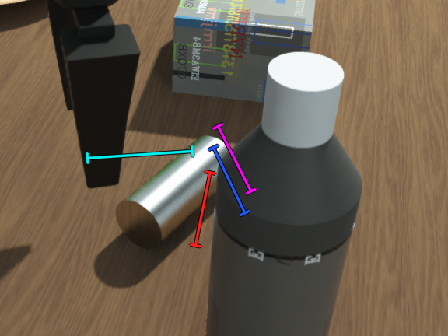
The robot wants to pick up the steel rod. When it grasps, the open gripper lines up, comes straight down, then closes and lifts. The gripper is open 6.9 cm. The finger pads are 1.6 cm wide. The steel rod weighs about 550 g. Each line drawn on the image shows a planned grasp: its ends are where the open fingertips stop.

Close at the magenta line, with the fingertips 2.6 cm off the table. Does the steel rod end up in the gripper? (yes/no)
no
